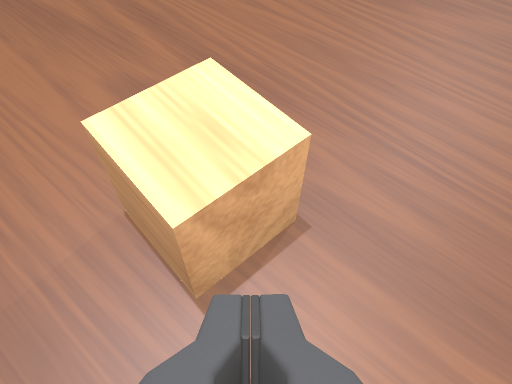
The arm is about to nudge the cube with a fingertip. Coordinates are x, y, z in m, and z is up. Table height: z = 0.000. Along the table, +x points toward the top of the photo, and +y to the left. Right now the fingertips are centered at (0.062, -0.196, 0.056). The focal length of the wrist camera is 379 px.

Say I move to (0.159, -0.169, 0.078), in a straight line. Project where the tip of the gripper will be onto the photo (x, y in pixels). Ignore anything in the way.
(179, 45)

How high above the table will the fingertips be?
0.078 m

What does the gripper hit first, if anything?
The cube

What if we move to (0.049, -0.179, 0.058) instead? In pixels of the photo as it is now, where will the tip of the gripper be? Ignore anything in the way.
(181, 382)

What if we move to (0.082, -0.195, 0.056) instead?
(248, 261)

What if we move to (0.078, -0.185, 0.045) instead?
(216, 286)

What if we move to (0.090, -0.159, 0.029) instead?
(150, 273)
